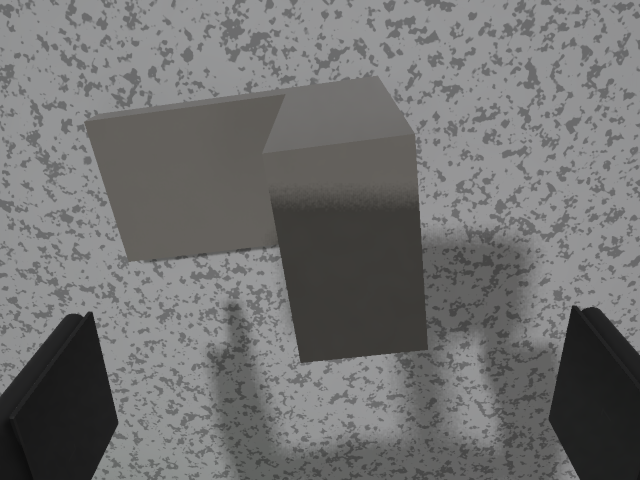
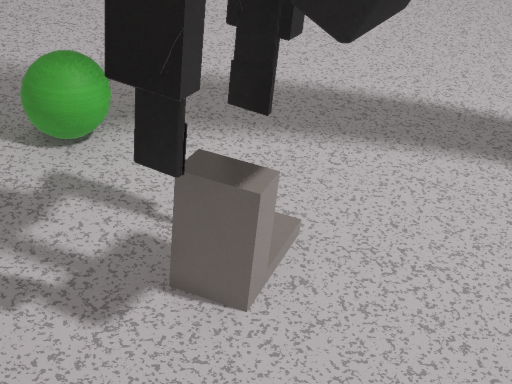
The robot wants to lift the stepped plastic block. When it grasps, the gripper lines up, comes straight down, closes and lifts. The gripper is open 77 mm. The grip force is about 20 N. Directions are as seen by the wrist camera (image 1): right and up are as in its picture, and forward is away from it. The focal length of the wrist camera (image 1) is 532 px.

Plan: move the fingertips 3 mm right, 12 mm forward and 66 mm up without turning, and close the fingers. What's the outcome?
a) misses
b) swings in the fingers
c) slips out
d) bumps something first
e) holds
a

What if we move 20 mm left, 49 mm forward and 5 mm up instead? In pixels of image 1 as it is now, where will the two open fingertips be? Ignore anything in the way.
(103, 305) and (397, 301)

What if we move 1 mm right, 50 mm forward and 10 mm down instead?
(184, 360) and (477, 357)

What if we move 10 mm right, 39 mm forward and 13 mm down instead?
(211, 382) and (528, 379)
